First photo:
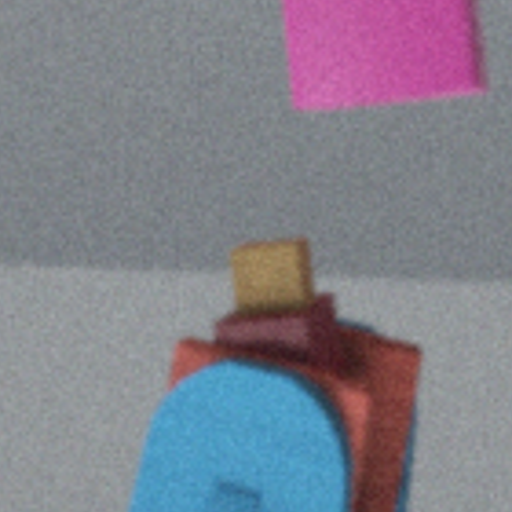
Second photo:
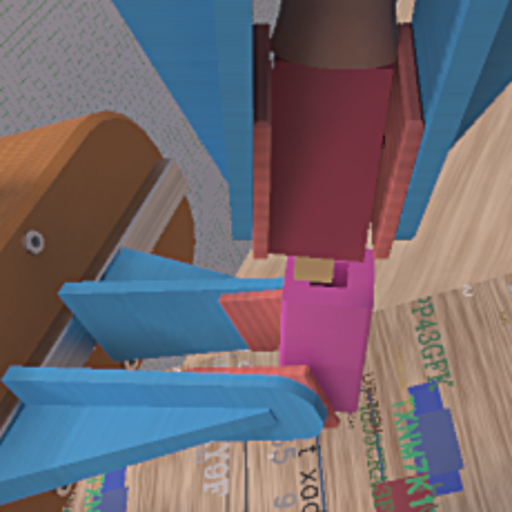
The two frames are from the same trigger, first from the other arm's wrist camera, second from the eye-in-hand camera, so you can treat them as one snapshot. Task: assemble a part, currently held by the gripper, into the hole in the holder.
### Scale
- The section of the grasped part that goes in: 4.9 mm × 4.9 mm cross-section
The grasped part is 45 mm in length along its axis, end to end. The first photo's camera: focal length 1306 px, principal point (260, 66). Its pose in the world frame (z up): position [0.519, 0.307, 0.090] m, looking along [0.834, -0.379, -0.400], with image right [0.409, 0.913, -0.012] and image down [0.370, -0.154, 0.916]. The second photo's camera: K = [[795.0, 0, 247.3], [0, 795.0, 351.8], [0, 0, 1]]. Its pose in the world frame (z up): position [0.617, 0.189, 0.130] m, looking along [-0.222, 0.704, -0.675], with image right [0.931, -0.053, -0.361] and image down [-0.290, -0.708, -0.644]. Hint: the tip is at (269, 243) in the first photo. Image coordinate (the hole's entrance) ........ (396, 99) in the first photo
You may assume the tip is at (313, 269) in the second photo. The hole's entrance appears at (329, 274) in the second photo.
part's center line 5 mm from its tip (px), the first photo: (277, 311)
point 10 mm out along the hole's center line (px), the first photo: (411, 234)
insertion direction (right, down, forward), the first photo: [-0.10, -0.99, 0.07]
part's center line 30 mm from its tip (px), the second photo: (334, 50)
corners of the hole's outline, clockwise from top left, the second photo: (312, 260), (349, 263), (348, 288), (309, 285)
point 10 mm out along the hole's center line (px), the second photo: (334, 220)
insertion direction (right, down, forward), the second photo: [0.01, 0.68, 0.73]
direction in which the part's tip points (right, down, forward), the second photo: [-0.01, 0.68, 0.73]
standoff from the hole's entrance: 9.6 mm
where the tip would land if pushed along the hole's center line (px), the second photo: (310, 321)
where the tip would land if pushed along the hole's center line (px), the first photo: (256, 114)
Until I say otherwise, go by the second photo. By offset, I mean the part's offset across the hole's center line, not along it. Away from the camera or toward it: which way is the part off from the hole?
toward
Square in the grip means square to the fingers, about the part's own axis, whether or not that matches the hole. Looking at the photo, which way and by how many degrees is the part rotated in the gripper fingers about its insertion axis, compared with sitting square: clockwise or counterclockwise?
clockwise, 7°
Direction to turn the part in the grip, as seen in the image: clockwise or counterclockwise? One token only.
counterclockwise
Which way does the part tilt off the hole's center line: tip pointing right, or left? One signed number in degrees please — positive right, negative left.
-1
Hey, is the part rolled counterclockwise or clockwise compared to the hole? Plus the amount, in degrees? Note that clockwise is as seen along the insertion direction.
0 deg
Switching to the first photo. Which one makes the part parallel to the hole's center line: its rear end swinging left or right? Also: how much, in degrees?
0 deg
